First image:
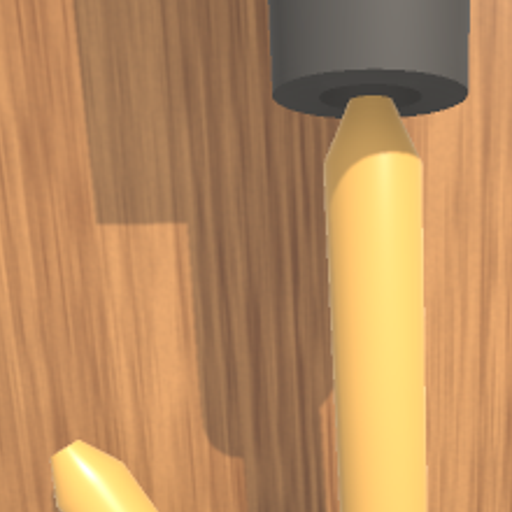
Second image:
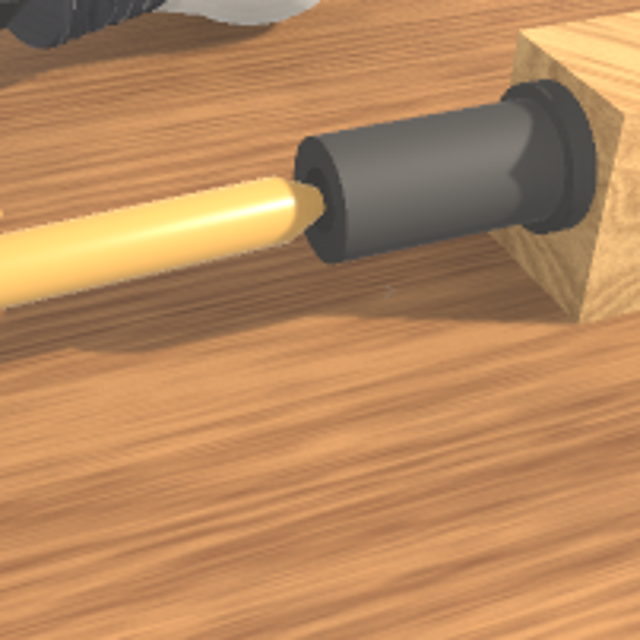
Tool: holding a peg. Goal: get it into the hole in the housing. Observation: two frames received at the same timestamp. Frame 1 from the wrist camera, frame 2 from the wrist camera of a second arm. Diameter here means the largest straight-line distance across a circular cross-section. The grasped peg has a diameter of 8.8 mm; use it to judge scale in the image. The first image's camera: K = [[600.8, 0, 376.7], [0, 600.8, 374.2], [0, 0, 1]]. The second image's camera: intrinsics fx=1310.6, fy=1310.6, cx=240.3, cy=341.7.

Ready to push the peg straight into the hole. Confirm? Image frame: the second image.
Yes. It's lined up and straight, so slide it straight in.
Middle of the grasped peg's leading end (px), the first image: (370, 100)
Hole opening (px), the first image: (370, 98)
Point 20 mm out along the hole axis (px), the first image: (373, 326)
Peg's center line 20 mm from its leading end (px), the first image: (377, 327)
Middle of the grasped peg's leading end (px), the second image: (317, 201)
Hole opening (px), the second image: (319, 200)
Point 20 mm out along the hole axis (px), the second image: (174, 229)
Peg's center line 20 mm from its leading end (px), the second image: (173, 233)
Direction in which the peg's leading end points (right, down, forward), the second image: [0.92, -0.23, 0.30]
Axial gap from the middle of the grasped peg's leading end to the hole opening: 0 mm
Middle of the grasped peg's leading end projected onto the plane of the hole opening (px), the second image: (319, 201)
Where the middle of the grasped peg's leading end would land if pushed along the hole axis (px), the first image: (370, 98)
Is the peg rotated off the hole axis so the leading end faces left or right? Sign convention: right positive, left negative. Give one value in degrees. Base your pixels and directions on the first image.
-1
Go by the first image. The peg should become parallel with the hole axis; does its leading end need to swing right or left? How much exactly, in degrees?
1° right
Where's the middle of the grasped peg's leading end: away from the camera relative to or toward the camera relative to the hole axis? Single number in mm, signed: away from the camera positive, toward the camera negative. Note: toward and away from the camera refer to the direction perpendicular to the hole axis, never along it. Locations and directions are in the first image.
0
